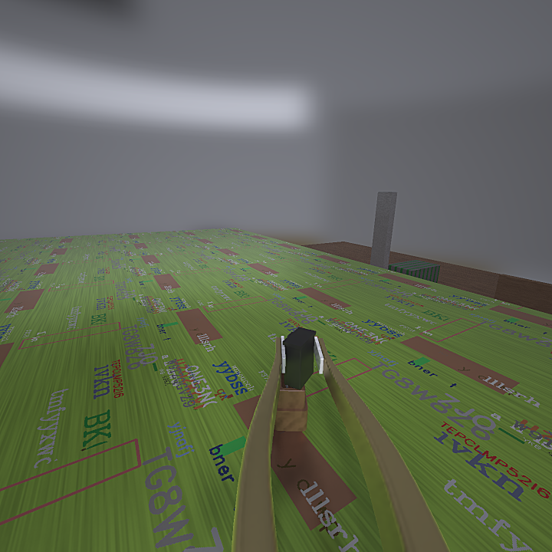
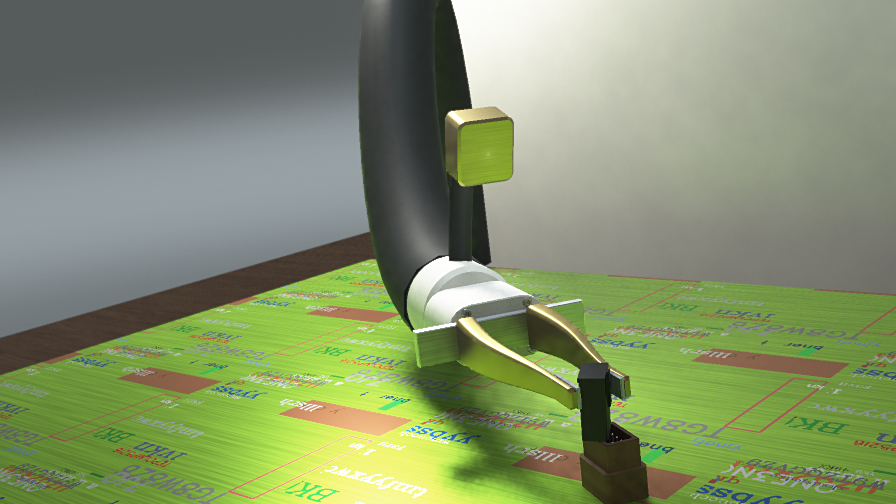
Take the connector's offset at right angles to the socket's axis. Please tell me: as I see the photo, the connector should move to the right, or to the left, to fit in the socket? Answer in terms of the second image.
To the right
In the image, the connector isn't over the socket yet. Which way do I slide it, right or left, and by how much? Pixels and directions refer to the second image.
Right, 5.5 mm
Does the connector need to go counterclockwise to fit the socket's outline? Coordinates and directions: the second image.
Yes
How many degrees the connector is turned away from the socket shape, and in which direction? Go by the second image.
30.4° clockwise
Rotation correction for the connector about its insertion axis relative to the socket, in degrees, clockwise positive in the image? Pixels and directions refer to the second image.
-30.4
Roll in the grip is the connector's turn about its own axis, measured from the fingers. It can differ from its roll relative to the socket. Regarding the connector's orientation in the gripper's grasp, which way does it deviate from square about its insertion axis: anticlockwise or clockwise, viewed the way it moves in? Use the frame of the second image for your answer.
Clockwise
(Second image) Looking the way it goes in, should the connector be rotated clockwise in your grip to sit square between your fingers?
No
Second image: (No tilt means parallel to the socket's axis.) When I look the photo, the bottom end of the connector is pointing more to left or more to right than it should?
left
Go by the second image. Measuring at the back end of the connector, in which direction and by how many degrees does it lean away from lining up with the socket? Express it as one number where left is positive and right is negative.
-1.6°
